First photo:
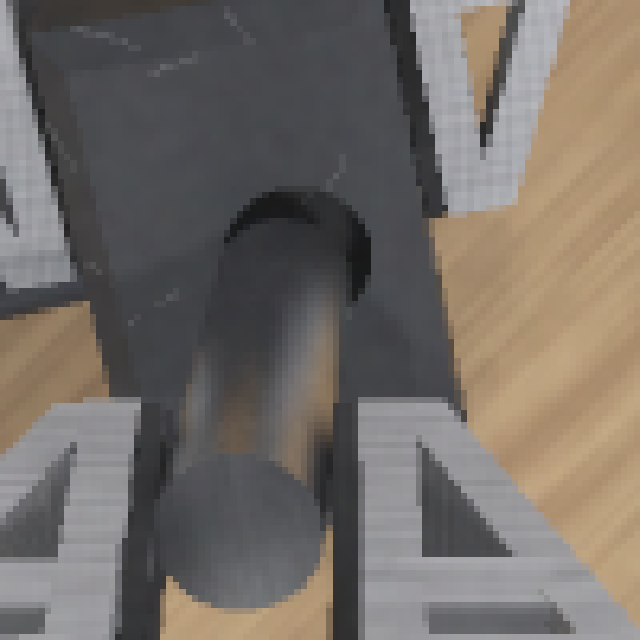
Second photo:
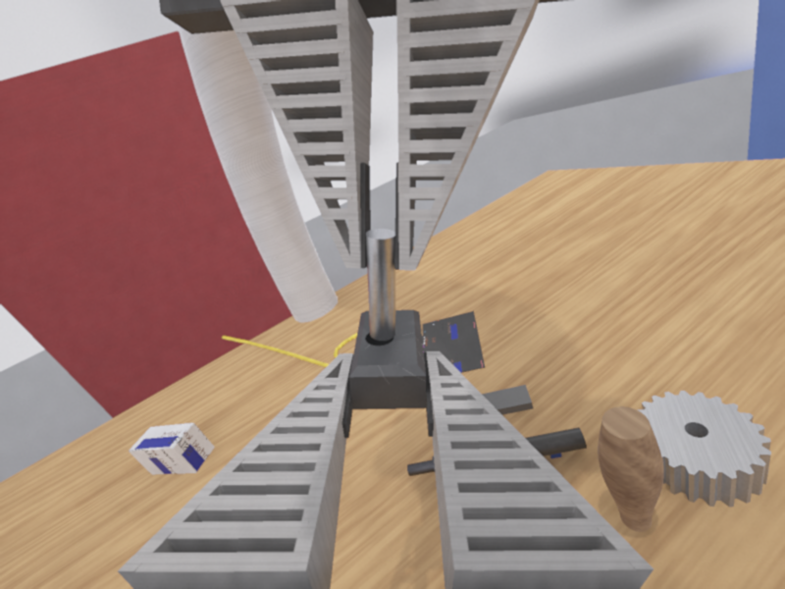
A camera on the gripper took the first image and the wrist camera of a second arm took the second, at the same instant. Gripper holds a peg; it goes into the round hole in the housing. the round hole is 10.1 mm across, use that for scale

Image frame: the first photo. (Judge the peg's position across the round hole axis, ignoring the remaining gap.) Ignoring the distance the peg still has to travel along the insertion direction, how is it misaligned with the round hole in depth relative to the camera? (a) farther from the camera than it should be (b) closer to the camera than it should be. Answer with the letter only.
a

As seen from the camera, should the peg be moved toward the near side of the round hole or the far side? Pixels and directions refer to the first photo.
near

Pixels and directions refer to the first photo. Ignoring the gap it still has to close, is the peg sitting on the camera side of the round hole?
No

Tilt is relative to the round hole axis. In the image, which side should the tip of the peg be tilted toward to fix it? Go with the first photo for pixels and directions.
Left

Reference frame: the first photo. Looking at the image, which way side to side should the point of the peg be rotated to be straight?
Left

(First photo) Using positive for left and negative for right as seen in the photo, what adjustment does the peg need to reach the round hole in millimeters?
-0.9 mm

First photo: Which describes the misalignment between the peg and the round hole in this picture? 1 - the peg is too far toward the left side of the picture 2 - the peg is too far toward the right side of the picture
1

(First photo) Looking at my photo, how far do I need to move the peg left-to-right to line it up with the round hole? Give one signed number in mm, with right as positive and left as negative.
+0.9 mm

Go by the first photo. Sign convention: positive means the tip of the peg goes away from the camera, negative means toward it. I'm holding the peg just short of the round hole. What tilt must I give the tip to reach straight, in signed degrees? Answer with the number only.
-2

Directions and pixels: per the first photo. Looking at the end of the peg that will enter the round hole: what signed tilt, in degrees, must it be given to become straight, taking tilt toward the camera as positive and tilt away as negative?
2°

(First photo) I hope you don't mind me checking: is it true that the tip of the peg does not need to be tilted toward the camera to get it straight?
No
